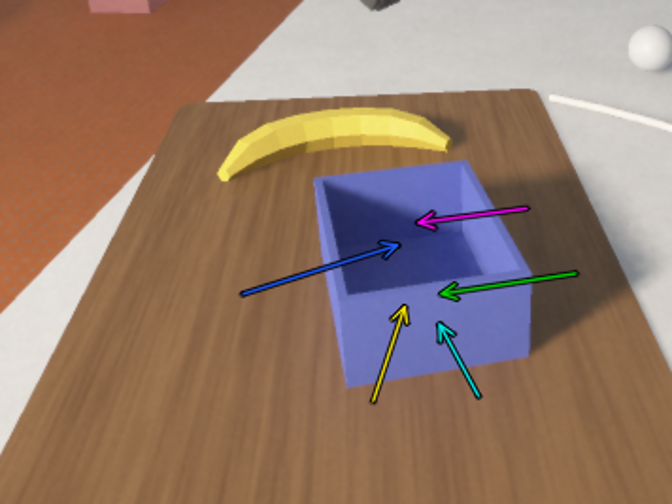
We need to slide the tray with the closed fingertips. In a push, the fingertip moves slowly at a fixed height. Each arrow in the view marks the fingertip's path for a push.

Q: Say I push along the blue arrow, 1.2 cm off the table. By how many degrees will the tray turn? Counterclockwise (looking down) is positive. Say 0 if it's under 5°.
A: -42

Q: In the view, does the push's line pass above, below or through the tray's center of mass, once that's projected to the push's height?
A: Above it

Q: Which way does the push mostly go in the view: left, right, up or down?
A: right
